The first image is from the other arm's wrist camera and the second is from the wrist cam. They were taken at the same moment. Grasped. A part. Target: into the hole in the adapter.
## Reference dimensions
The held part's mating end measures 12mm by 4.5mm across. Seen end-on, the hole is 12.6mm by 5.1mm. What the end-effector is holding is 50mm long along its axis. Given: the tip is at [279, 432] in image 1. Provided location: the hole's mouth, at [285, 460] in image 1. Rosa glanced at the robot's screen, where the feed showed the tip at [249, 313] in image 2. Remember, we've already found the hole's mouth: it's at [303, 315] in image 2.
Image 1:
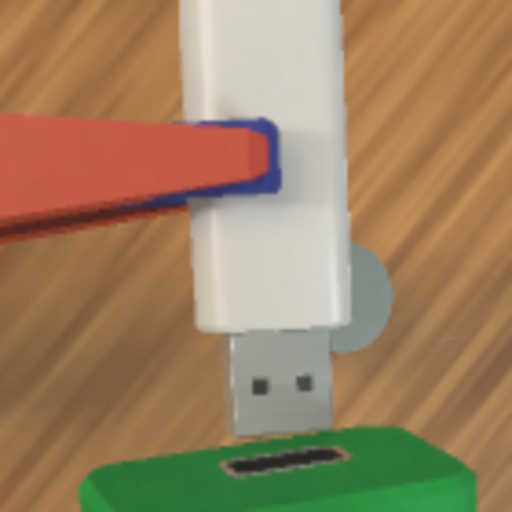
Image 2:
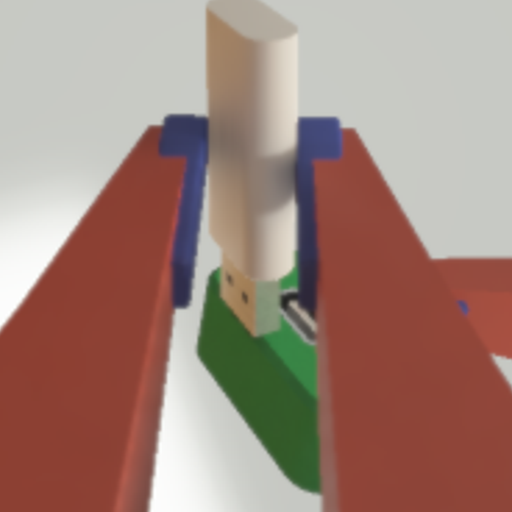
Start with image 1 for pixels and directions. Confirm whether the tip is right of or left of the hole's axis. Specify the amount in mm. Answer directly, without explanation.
0 mm
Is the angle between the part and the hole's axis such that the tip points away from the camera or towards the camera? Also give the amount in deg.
9° towards
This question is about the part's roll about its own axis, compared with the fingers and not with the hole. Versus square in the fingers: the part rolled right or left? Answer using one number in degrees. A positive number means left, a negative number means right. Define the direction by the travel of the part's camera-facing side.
-28
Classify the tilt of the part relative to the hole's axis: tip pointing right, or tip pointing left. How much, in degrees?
1° left
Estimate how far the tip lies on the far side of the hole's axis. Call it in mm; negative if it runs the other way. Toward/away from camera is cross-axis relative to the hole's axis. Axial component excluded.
9
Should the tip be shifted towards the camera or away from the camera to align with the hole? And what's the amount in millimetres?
9 mm towards
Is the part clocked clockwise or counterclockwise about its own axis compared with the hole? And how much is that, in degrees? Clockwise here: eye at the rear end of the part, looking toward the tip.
3° clockwise
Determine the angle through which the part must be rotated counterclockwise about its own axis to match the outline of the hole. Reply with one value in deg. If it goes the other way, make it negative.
3
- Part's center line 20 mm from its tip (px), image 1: [271, 257]
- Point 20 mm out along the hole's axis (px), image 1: [274, 279]
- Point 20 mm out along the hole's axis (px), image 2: [326, 211]
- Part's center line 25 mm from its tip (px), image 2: [250, 177]
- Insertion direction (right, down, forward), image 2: [-0.16, 0.87, 0.46]
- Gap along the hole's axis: 1 mm
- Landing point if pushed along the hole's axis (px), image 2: [249, 317]
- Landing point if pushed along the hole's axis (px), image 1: [280, 438]
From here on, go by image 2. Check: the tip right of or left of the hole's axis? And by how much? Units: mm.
9 mm left
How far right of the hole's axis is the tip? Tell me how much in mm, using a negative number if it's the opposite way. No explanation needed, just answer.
-9
